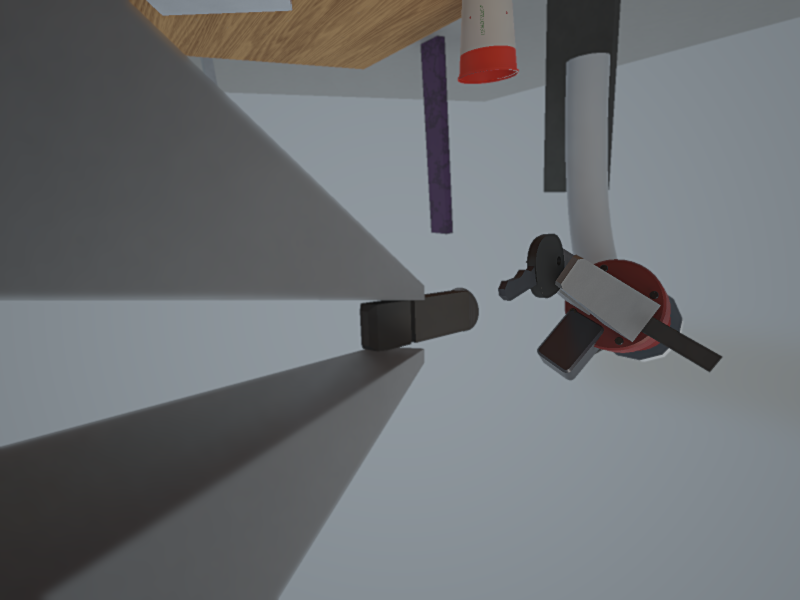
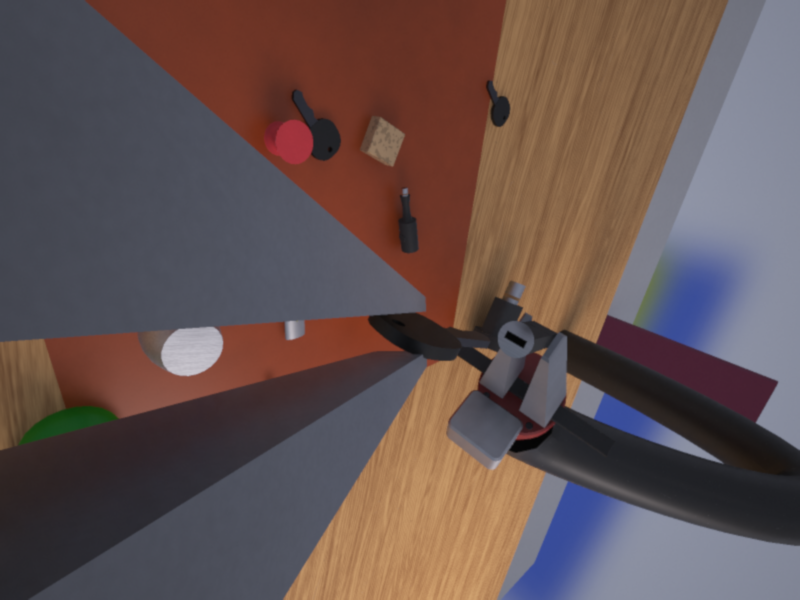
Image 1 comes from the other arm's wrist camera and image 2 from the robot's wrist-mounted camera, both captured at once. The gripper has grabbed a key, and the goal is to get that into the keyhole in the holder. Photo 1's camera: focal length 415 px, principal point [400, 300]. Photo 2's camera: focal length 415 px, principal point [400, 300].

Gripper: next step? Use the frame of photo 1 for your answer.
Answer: Swing the key's tail end 13 degrees toward the bottom of the picture, pivoting on its tip. Shift the key 3.2 mm toward the bottom of the picture and 0.7 mm further from the camera. Then guide it straight in.
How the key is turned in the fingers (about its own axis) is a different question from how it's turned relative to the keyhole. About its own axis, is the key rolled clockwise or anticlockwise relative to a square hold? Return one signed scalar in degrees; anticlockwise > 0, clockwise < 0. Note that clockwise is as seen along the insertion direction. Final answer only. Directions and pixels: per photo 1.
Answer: -27
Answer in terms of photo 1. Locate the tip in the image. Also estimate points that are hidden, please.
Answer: [501, 292]
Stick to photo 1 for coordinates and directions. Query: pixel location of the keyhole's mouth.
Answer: [460, 309]
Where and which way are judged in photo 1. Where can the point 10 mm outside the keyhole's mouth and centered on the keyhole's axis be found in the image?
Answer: [479, 306]
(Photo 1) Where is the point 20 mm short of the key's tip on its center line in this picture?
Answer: [528, 276]
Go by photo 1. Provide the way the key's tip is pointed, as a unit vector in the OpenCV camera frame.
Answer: [-0.68, 0.32, -0.66]
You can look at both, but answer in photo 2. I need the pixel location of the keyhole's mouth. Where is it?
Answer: [515, 339]
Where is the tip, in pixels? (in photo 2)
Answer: [484, 339]
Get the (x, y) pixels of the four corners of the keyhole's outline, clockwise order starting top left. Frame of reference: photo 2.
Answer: [507, 330], [527, 341], [523, 348], [504, 337]
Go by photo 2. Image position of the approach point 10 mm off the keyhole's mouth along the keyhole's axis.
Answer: [506, 341]
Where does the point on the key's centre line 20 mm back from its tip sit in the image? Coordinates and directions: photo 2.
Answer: [448, 335]
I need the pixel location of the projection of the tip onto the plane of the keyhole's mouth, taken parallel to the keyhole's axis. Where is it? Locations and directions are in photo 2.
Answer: [508, 335]
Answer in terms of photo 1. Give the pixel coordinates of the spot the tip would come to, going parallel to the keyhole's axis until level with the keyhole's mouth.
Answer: [460, 299]
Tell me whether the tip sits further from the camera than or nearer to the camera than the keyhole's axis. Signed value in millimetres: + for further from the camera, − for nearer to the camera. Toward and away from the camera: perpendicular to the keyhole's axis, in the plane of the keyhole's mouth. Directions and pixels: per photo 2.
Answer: 2.5
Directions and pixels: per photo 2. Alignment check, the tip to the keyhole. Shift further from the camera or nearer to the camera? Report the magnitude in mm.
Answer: 2.5 mm nearer
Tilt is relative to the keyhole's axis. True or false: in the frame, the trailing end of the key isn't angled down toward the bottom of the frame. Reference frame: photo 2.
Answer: True
